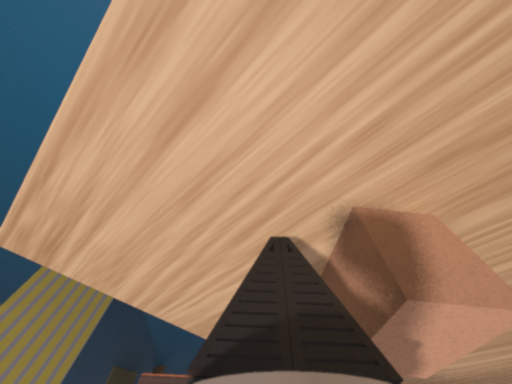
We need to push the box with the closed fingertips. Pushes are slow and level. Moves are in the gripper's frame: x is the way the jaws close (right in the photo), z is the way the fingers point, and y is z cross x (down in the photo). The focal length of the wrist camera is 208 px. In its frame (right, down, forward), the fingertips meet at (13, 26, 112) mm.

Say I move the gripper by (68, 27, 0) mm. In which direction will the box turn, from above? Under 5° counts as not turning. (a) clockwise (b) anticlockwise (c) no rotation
c

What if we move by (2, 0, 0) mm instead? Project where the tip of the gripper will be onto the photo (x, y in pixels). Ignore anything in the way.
(282, 240)

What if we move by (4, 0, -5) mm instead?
(286, 248)

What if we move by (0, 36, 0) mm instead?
(275, 280)
